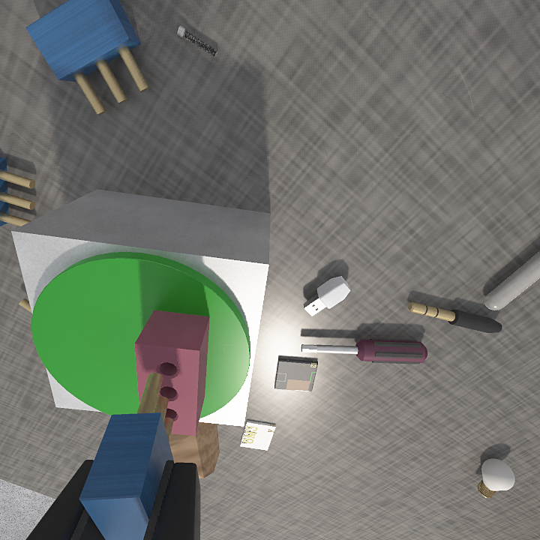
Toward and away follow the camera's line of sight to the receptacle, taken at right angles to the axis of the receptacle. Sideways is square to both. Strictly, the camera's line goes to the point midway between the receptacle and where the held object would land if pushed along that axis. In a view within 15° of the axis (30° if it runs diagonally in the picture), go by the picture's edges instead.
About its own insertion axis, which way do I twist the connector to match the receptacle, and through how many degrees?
Clockwise, through 7 degrees.

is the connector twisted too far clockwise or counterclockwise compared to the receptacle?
counterclockwise

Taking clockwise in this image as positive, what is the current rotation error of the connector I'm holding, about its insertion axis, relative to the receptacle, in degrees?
-7°

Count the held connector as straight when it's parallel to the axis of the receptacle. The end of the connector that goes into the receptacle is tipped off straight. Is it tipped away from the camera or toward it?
toward

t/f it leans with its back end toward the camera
false

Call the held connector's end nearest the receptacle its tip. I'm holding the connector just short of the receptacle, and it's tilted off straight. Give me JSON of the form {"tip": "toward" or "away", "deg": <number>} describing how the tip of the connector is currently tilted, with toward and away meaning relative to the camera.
{"tip": "toward", "deg": 3}

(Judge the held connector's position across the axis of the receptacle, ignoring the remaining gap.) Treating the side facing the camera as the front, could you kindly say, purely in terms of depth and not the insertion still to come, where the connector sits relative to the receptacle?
In front of it

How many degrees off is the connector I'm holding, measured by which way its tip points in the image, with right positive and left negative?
-6°

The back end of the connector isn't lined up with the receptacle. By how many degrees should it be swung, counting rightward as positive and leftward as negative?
-6°
